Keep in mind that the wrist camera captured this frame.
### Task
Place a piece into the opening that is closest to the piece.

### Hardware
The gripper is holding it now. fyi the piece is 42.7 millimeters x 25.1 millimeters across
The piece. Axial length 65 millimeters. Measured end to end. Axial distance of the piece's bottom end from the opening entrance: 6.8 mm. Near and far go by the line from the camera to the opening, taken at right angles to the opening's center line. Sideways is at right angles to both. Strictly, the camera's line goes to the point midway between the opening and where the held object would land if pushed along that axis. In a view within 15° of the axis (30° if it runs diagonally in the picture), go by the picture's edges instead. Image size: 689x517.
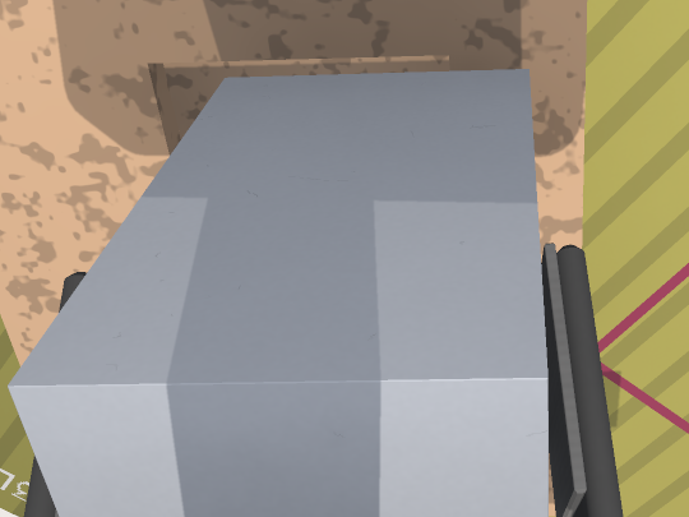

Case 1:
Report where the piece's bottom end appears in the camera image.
[384, 153]
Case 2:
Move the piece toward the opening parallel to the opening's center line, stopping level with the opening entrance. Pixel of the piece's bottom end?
[389, 134]
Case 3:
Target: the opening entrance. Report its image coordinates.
[309, 142]
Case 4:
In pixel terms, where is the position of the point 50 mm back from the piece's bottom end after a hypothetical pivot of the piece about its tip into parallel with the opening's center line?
[325, 379]
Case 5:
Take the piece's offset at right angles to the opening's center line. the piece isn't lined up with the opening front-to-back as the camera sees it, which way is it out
forward, toward the camera
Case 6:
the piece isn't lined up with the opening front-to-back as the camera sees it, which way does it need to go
back, away from the camera
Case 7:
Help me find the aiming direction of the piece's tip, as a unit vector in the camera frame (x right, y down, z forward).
[0.02, -0.51, 0.86]
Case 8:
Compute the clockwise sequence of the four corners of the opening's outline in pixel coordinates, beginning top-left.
[147, 63], [448, 55], [458, 215], [185, 221]
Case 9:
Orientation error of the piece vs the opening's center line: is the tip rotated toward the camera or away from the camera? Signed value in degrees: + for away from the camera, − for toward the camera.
0
